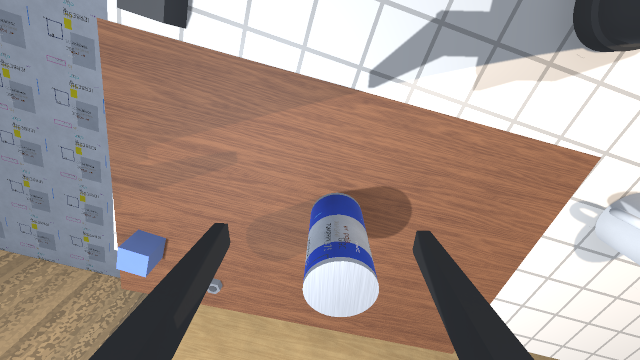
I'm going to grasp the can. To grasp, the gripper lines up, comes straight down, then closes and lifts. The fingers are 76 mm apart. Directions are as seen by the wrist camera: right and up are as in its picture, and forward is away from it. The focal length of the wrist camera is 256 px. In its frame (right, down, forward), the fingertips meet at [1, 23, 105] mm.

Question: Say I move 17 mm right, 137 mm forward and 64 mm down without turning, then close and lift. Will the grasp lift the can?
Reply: Yes.
